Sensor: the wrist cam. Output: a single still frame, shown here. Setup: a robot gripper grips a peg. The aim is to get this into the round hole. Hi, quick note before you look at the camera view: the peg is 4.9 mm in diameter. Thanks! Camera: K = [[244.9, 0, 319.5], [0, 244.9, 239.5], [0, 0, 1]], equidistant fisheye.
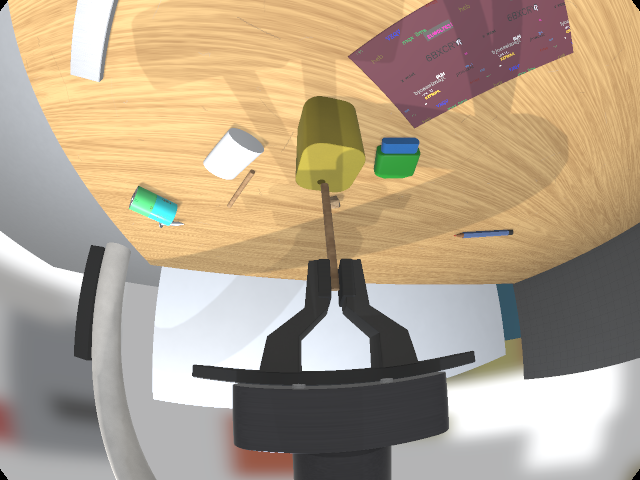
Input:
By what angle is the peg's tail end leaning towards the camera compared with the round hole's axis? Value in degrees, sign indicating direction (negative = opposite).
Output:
0.1
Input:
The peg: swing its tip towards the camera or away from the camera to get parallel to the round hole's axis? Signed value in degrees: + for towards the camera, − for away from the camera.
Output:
0.1
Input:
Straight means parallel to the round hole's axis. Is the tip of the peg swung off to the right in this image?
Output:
No.
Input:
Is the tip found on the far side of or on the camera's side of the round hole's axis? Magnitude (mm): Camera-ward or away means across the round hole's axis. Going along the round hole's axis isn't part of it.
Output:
Far side, 1 mm
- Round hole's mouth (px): x=321, y=182
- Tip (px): x=324, y=184
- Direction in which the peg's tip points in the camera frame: [-0.07, -0.91, 0.41]
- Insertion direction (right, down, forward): [-0.03, -0.91, 0.41]
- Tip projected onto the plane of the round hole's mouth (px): x=324, y=183
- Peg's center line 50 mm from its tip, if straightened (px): x=328, y=262
